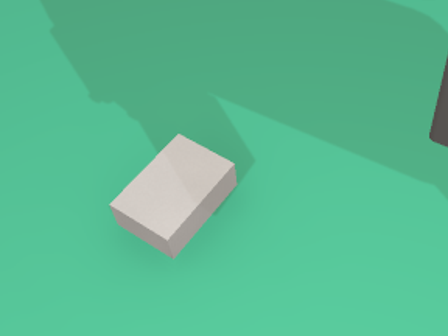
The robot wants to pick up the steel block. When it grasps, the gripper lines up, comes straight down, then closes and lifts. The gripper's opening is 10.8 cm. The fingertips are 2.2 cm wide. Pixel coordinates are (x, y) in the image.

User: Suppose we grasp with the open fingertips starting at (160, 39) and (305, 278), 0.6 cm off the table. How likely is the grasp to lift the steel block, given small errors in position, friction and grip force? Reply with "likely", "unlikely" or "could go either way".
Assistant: unlikely
